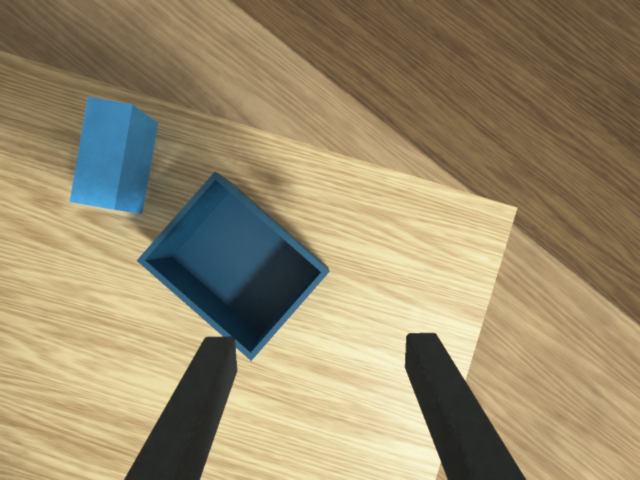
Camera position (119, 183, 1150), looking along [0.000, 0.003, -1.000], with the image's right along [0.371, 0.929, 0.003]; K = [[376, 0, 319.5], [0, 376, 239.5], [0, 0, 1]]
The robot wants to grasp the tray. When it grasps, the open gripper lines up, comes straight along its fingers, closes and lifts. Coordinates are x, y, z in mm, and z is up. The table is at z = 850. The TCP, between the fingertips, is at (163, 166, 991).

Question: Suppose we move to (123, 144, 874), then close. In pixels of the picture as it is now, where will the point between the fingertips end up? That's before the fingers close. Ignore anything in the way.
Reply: (271, 265)

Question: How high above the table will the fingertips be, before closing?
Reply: 24 mm

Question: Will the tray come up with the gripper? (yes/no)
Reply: no

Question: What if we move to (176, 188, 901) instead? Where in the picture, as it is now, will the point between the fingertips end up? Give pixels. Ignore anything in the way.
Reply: (358, 316)

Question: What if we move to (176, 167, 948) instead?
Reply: (331, 349)

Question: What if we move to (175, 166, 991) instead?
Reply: (331, 378)

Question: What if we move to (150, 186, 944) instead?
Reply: (344, 291)

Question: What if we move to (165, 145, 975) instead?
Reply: (280, 361)

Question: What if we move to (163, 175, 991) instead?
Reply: (339, 344)

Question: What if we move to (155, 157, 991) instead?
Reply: (292, 342)
